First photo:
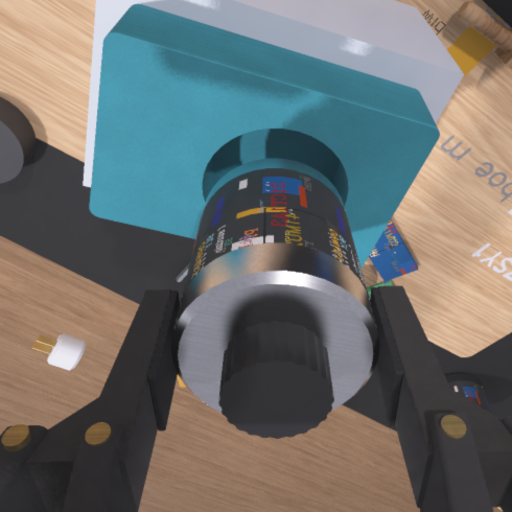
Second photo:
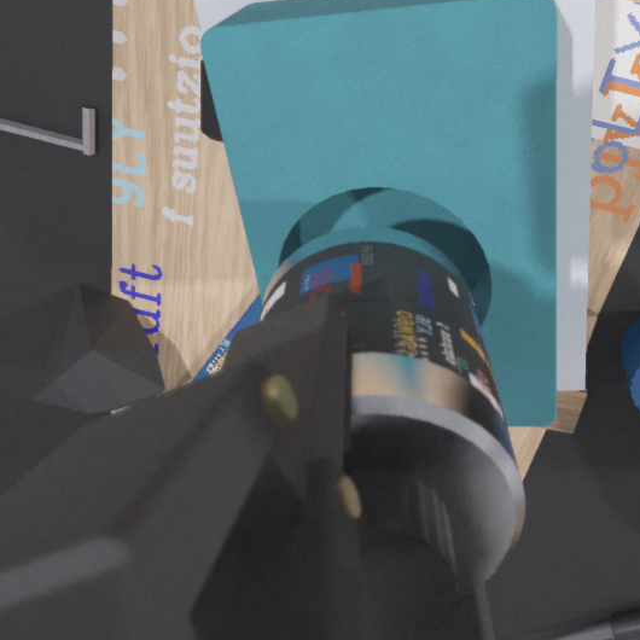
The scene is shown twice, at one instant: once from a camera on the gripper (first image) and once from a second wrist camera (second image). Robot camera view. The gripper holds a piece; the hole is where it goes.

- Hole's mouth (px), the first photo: (275, 192)
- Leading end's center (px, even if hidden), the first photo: (274, 220)
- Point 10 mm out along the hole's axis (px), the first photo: (274, 208)
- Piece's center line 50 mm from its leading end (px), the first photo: (275, 314)
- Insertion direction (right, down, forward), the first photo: [0.00, -0.62, 0.79]
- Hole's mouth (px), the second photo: (383, 286)
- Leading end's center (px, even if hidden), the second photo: (368, 319)
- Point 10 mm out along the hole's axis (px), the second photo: (377, 307)
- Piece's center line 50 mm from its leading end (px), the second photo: (370, 459)
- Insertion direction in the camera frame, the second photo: [0.14, -0.52, 0.85]
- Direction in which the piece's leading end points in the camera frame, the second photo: [-0.02, -0.48, 0.88]
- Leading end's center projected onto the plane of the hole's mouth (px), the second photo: (376, 288)
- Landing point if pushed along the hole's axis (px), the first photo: (274, 195)
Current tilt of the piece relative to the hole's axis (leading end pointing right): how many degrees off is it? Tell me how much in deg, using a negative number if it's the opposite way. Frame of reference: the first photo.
-1
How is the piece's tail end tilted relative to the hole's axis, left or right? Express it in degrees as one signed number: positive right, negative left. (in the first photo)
1
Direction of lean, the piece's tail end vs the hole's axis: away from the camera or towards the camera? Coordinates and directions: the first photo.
Towards
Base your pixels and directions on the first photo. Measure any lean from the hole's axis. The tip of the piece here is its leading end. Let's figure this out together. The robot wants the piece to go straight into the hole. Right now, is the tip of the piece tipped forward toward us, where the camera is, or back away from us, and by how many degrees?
Back away from us, 9 degrees.
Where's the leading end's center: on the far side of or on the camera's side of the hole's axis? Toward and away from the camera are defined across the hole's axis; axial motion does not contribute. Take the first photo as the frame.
Far side
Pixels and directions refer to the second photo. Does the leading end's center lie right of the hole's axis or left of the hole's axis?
Left
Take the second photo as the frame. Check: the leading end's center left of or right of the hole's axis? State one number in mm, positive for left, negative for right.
2
